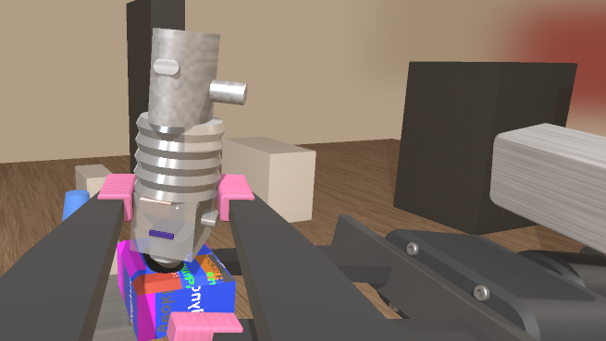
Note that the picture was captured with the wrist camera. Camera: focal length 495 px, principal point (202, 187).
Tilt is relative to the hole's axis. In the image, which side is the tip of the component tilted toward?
Left

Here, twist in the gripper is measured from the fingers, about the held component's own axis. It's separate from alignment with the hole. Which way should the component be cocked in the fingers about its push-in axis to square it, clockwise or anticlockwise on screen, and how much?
anticlockwise, 17°

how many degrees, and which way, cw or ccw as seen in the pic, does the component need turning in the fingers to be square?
17° ccw

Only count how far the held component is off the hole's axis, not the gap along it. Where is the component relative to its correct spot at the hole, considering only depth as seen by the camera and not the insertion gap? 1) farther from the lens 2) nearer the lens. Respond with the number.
2

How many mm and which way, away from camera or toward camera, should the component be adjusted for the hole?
3 mm away from the camera.

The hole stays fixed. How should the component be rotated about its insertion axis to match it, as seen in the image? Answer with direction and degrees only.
counterclockwise 33 degrees

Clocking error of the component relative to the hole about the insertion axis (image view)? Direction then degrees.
CW 33 deg

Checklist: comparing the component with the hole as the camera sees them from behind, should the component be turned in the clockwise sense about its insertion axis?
No

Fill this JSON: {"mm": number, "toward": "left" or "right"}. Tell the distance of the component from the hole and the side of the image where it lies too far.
{"mm": 2, "toward": "right"}

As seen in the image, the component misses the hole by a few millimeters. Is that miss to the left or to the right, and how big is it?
To the right, 2 mm
